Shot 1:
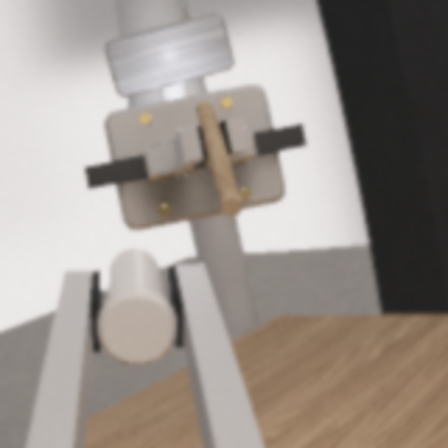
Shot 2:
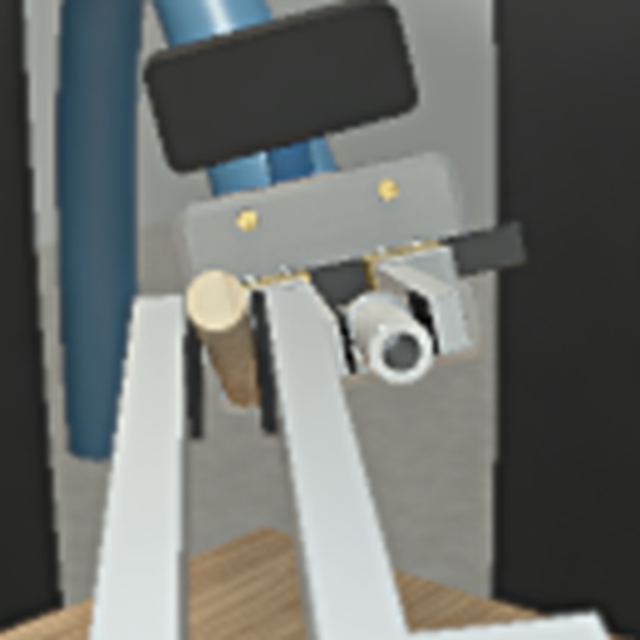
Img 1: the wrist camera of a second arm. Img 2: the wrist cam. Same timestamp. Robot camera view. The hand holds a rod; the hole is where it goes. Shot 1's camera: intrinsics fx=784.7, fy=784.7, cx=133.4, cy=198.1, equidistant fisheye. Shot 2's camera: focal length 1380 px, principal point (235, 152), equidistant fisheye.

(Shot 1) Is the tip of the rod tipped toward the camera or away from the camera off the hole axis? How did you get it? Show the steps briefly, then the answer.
Tip at (231, 207)
50 mm back along its center line: (208, 121)
If it were straight, that would be at (209, 169)
The difference has a component of 47.0 px toward the camera
At about 3.31 px/mm, that's 47.0 / 3.31 = 14.2 mm
Its tail end leans asin(14.2 / 50) = 16° that way, so its tip points away from the camera
Final answer: Away

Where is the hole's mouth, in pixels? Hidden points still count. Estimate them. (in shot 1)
(134, 271)

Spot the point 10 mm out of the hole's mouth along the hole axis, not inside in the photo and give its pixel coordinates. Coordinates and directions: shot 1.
(133, 257)

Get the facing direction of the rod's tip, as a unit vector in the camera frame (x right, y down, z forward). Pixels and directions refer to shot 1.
[0.03, 0.50, -0.87]

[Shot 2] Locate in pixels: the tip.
(245, 387)

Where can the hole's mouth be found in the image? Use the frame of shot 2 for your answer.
(401, 352)

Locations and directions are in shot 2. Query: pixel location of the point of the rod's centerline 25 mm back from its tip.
(235, 358)

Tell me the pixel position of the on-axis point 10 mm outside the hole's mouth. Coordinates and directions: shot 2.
(410, 361)

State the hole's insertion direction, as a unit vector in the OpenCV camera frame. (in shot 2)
[-0.01, 0.01, 1.00]

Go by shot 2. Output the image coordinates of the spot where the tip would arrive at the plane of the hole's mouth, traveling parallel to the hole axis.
(240, 356)

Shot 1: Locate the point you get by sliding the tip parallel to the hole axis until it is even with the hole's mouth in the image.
(252, 242)

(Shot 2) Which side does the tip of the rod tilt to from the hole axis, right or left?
Right

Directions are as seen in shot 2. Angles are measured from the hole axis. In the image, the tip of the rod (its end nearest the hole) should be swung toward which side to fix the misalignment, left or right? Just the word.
left
